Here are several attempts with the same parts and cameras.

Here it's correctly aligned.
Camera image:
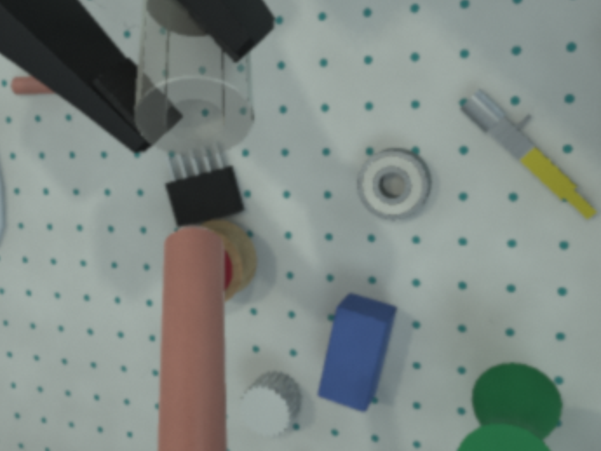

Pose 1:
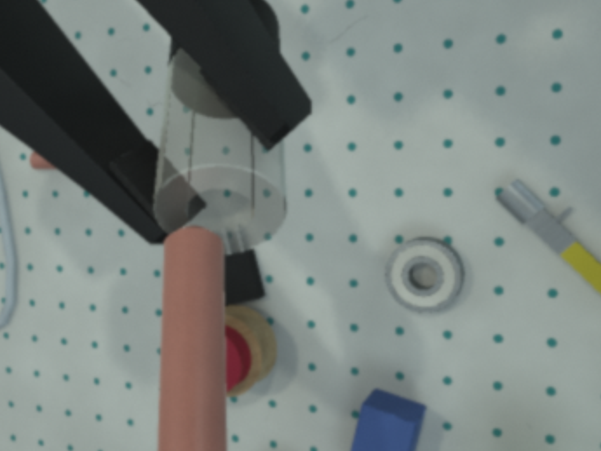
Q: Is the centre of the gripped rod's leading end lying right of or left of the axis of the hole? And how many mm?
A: 5 mm left
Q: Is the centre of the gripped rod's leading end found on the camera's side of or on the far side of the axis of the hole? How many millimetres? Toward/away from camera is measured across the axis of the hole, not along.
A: 4 mm to the far side
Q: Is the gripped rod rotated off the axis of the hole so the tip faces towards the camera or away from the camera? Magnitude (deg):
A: 5° towards
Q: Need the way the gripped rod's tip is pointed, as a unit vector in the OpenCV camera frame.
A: [0.00, -0.83, 0.56]

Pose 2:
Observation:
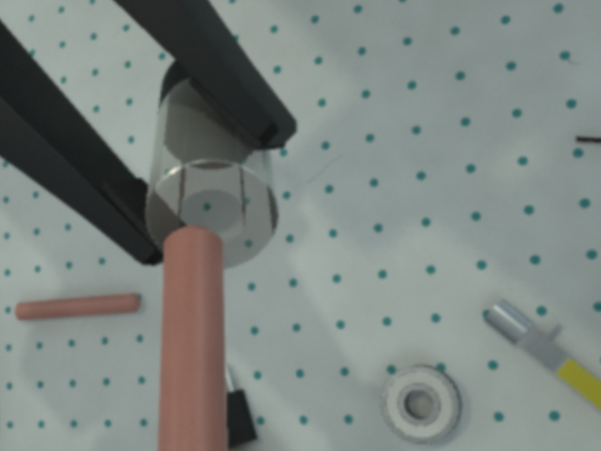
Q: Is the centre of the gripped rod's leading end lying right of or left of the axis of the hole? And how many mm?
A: 3 mm left
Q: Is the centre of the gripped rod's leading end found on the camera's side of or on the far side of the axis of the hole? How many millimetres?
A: 3 mm to the far side
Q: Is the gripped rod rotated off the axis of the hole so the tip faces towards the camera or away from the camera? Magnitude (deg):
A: 21° towards
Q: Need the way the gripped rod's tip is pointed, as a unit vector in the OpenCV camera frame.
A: [0.00, -0.83, 0.56]

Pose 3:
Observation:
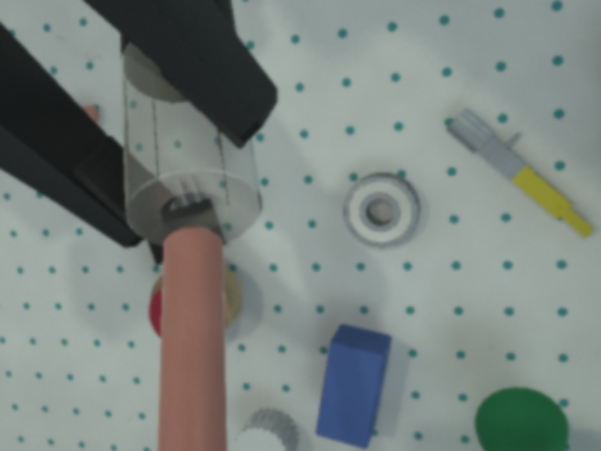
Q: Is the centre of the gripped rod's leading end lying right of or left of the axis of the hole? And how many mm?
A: 1 mm left
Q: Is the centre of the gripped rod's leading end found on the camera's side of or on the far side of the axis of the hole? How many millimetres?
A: 6 mm to the far side
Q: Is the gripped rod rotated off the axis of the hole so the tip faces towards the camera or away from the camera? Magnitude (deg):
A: 0°
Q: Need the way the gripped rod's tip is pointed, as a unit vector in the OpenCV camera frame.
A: [0.00, -0.83, 0.56]

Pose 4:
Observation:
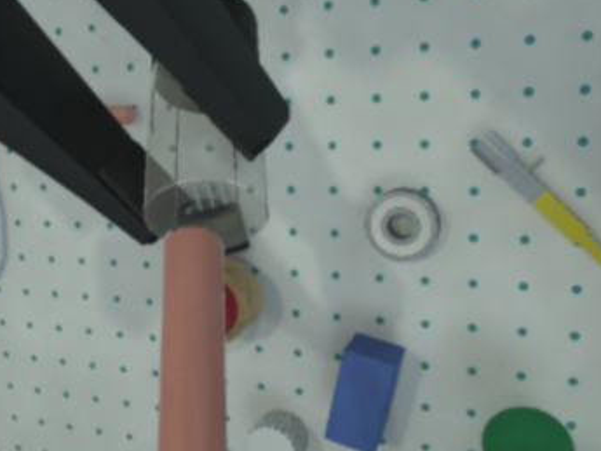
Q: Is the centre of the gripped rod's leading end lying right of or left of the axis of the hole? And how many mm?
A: 2 mm left
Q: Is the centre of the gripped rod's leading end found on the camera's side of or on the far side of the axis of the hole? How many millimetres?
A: 5 mm to the camera's side
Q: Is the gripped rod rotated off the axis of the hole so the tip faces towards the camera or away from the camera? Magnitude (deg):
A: 0°
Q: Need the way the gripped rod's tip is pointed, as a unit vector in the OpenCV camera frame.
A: [0.00, -0.83, 0.56]

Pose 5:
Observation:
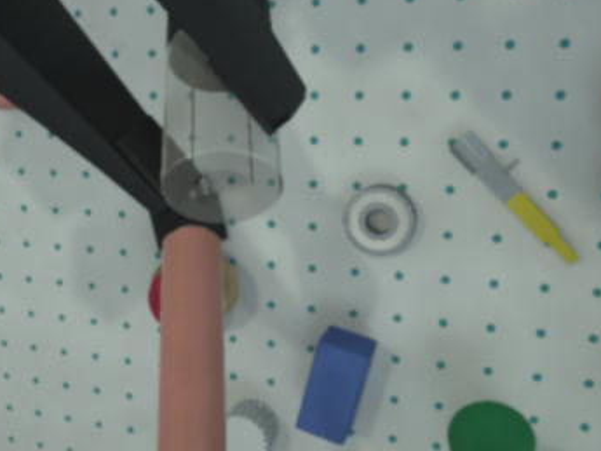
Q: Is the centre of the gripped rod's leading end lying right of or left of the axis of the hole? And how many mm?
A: 6 mm left
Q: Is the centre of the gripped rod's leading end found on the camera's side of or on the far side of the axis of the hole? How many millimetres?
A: 5 mm to the camera's side
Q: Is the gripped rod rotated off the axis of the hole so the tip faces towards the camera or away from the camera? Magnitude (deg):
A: 0°
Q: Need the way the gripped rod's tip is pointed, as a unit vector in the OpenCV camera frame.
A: [0.00, -0.83, 0.56]

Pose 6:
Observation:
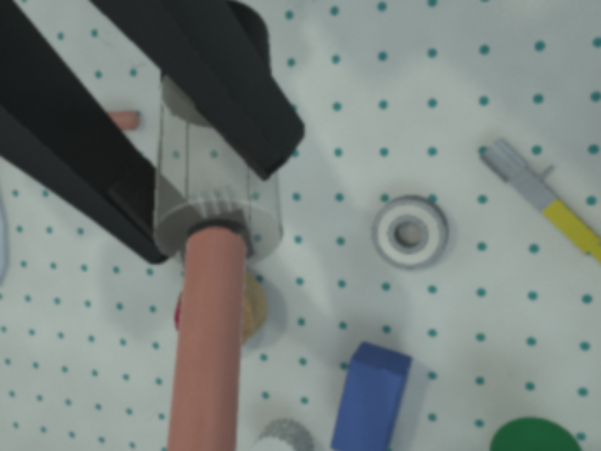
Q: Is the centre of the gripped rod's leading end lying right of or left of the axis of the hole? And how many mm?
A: 0 mm
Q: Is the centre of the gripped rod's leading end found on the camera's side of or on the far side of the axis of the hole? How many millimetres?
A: 3 mm to the camera's side
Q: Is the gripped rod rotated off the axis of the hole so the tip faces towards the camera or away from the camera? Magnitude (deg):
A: 0°
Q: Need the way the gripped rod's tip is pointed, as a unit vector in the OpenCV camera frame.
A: [0.07, -0.83, 0.56]
